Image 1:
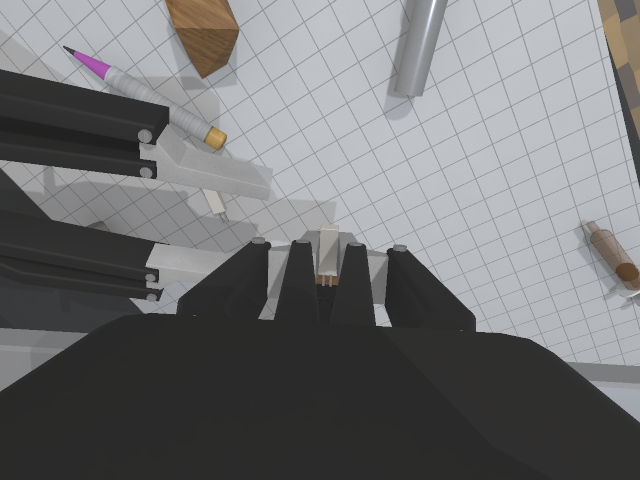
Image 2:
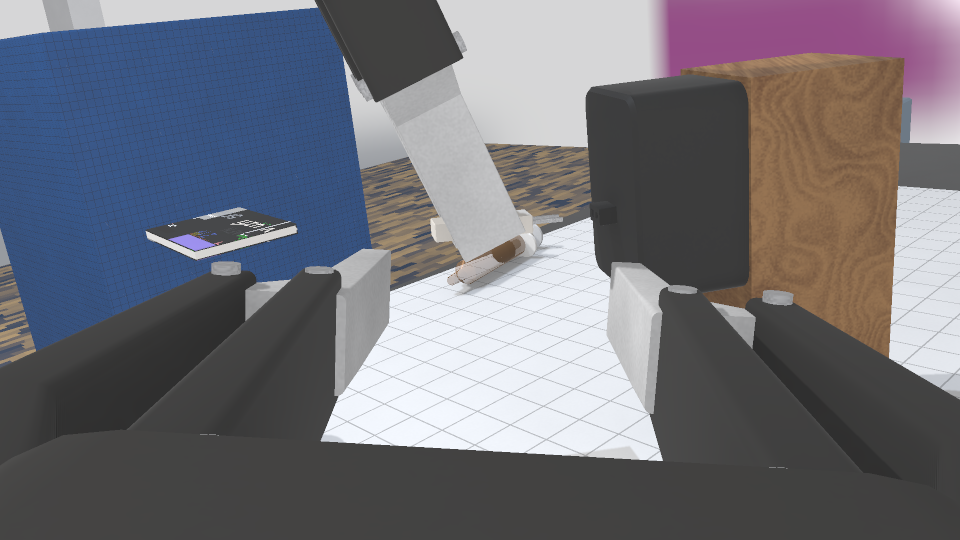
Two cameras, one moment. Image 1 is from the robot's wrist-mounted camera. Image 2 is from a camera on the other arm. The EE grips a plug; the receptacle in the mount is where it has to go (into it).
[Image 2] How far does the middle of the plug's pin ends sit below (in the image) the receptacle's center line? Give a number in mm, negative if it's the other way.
0
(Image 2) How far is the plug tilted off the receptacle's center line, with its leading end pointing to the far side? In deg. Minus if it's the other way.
1
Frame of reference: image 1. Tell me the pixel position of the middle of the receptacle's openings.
(323, 299)
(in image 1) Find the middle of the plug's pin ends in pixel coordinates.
(326, 285)
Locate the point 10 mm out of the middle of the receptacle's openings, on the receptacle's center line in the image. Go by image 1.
(324, 283)
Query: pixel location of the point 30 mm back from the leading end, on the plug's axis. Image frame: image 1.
(329, 232)
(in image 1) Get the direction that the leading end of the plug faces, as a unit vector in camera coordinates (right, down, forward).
[-0.03, 0.84, 0.53]
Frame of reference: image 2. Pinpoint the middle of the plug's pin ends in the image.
(560, 217)
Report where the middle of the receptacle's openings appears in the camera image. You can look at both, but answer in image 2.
(594, 214)
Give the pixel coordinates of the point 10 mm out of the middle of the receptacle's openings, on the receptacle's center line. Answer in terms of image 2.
(557, 219)
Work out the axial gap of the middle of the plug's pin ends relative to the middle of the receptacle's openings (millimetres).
9 mm
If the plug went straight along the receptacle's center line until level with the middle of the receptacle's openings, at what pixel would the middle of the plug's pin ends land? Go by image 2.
(593, 212)
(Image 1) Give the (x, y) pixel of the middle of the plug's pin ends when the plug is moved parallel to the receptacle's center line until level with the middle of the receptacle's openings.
(326, 299)
